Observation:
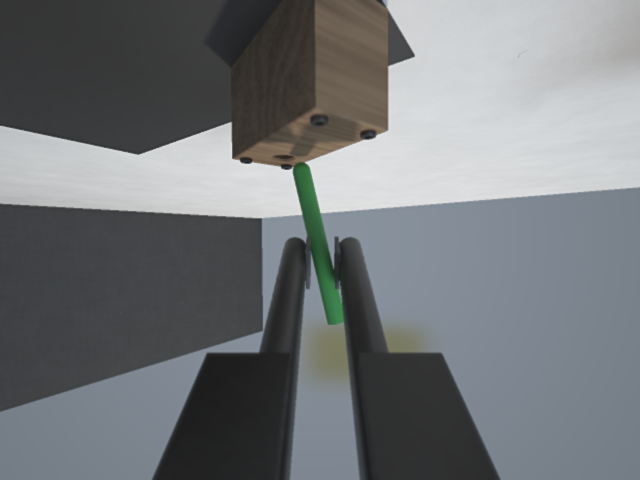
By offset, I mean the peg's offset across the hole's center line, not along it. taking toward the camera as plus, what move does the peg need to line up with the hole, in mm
-5.2 mm
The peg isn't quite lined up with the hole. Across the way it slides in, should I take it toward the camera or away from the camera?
away
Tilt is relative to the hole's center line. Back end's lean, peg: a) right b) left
a
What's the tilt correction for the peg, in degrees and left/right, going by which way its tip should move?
13° right
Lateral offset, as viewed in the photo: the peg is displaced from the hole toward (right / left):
Right
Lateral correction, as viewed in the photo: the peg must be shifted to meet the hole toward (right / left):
Left
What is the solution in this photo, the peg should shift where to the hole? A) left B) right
A
